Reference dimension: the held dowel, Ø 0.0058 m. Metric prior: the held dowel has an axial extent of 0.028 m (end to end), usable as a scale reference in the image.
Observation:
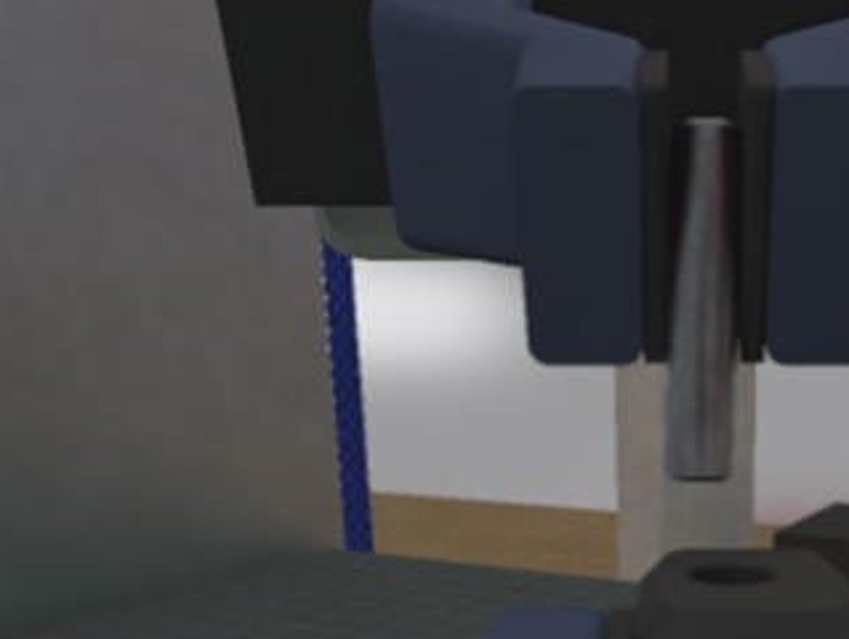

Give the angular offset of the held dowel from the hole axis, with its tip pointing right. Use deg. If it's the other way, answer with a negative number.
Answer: -1
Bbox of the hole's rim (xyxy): [689, 562, 775, 584]
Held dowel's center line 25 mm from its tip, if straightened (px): (699, 164)
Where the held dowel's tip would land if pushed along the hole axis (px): (697, 561)
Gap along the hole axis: 7.2 mm
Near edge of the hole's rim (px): (732, 584)

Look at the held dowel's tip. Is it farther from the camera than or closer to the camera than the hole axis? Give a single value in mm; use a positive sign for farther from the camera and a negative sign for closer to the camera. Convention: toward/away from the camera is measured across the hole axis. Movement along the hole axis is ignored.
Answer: 3.9

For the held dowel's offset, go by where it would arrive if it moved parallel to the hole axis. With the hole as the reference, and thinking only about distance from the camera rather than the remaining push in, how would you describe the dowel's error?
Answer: Further from the camera than the target
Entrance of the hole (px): (732, 573)
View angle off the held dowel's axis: 83 deg
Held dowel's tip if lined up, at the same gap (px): (733, 487)
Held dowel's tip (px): (698, 478)

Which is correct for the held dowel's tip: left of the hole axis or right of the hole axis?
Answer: Left
